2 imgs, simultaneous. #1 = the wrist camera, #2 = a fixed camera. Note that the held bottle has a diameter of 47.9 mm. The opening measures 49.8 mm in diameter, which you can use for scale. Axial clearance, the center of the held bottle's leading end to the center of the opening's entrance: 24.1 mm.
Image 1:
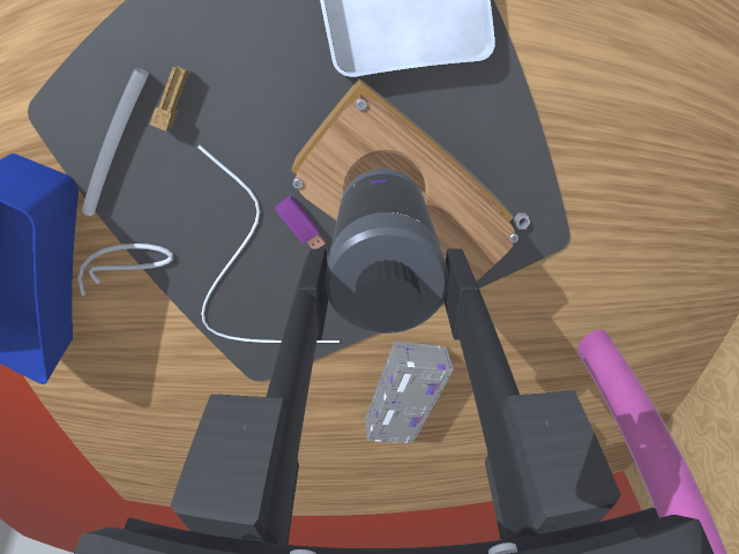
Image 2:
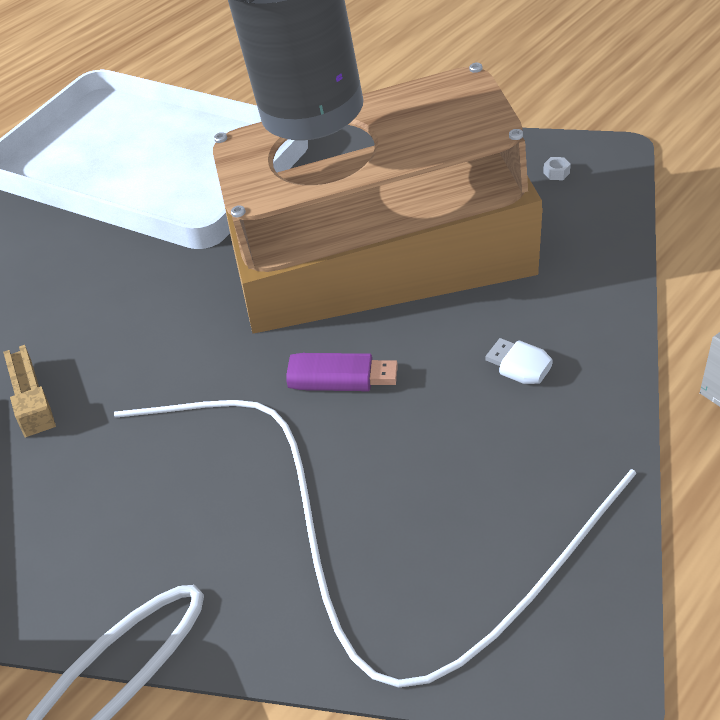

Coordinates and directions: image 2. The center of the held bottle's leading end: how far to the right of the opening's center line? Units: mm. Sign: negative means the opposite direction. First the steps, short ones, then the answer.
Leading end at [312, 111], opening at [322, 150]
Gap along the axis ≈ 24.1 mm
Pushed straight in, it lands at [322, 154]
Its miss has a component of 1.1 px to the left
Scale that way ≈ 2.1 px/mm
Offset = 1.1 / 2.1 = 0.5 mm
=> -0.5

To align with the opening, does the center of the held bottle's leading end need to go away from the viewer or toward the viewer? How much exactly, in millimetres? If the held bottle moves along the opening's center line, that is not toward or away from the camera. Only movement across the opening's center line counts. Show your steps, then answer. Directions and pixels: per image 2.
Image 2: leading end at [312, 111], opening at [322, 150]
Image 1: leading end at [382, 208], opening at [386, 191]
Let g be the gap along the axis, d the offset away from image 2's camera, and s the offset to the right in image 2
s ≈ -0.5 mm
In image 2 it looks 17.9 mm out along the axis: 0.82 g + 0.57 d = 17.9
In image 1 it looks 9.3 mm out along the axis: 0.32 g - 0.62 d + 0.72 s = 9.3
Solving: g = 24.0 mm, d = -3.2 mm
=> away, 3.2 mm

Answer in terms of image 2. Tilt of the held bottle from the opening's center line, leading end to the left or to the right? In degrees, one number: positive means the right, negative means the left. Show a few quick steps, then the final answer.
Leading end at [312, 111]
50 mm back along its center line: [289, 12]
If it were straight, that would be at [289, 12]
The difference has a component of 0.0 px to the left
At about 2.35 px/mm, that's 0.0 / 2.35 = 0.0 mm
Its back end leans asin(0.0 / 50) = 0° that way
=> 0
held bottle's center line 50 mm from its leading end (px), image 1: [384, 247]
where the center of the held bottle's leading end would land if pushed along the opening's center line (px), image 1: [381, 194]

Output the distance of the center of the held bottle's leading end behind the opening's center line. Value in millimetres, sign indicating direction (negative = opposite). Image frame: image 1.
1.8

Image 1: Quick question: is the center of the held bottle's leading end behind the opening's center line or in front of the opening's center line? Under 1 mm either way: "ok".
behind
